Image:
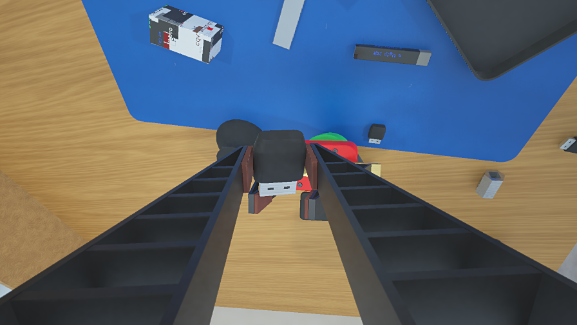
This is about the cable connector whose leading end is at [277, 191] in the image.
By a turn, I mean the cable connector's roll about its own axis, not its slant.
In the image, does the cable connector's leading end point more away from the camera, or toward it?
Away
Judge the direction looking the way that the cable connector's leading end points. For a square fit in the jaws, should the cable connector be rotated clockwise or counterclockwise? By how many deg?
Clockwise, 10 deg
